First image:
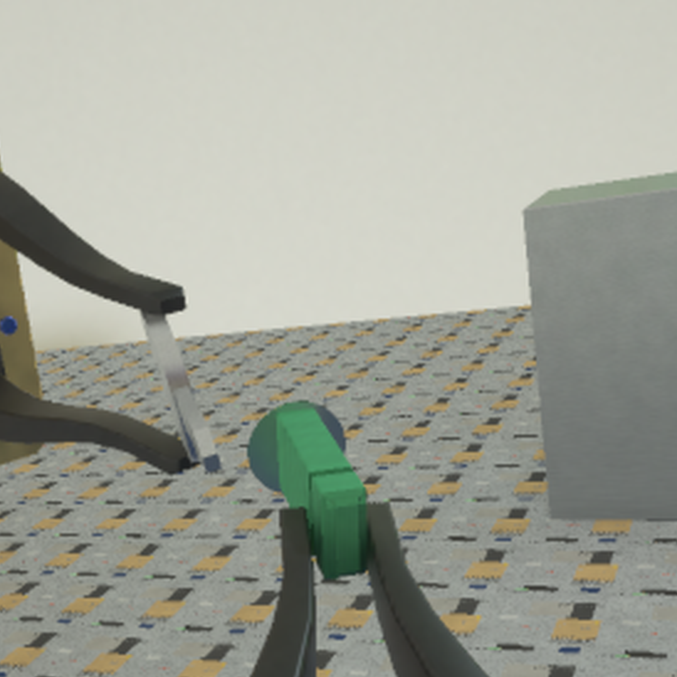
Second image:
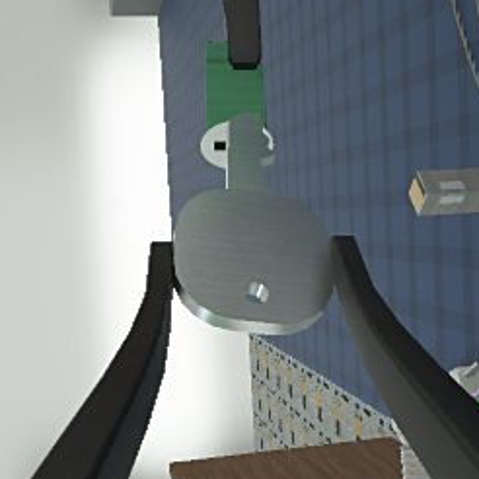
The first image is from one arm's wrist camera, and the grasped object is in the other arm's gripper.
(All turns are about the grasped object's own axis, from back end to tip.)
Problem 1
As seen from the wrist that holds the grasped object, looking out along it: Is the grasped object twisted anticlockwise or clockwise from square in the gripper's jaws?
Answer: clockwise
